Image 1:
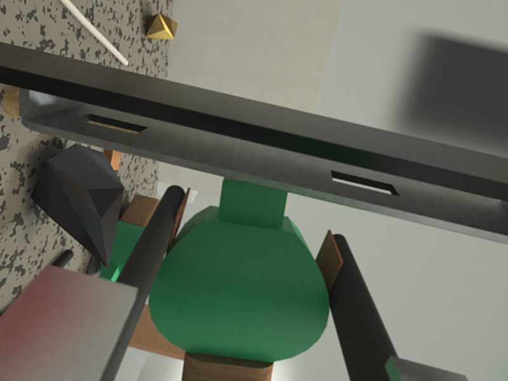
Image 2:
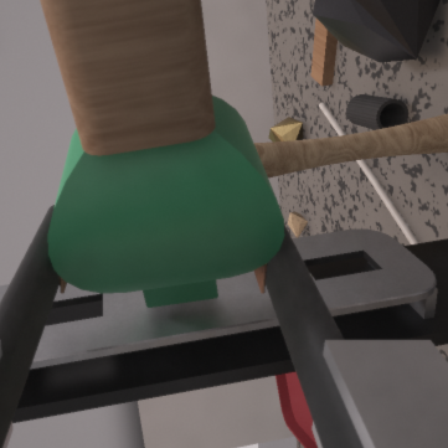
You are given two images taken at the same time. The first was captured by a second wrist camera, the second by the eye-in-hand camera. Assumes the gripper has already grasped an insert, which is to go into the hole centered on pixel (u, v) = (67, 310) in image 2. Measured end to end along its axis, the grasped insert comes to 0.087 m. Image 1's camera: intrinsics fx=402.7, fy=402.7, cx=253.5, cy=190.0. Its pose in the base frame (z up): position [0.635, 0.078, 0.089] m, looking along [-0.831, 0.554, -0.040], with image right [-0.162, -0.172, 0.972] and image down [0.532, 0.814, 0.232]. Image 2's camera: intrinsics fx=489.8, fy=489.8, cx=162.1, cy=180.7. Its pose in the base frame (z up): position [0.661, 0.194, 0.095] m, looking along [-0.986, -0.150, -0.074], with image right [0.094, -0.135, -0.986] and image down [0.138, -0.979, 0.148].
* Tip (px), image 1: x=255, y=180
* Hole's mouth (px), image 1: x=361, y=189
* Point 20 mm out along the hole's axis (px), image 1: x=343, y=246
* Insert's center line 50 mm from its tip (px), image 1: x=232, y=331
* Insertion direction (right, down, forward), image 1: [0.20, -0.92, -0.34]
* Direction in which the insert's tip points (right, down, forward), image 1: [0.15, -0.97, -0.17]
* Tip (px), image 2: x=181, y=289
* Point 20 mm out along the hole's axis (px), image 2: x=54, y=248
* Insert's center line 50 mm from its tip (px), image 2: x=150, y=130
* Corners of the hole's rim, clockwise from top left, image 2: x=34, y=304, x=102, y=293, x=103, y=316, x=29, y=328
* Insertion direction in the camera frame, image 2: [0.11, 0.92, 0.38]
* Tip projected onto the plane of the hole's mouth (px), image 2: x=182, y=300
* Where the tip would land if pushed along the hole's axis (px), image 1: x=257, y=169
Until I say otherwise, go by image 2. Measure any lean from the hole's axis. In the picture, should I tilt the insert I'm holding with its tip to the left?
Yes
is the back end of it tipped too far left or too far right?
left
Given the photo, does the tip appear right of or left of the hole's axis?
Right
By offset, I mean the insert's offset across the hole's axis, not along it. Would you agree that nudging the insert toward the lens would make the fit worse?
Yes
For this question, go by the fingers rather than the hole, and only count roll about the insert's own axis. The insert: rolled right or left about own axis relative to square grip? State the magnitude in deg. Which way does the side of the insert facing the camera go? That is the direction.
Right, 2.3°
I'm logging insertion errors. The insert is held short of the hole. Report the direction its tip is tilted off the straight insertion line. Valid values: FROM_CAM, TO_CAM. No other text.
FROM_CAM
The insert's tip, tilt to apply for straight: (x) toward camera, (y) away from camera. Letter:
x
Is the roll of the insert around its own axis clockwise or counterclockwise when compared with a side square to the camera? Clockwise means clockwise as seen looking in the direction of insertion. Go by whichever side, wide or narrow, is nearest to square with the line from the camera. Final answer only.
Clockwise
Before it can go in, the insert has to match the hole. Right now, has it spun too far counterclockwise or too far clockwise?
clockwise
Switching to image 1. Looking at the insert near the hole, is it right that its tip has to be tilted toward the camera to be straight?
Yes
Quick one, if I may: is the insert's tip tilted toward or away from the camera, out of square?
Away
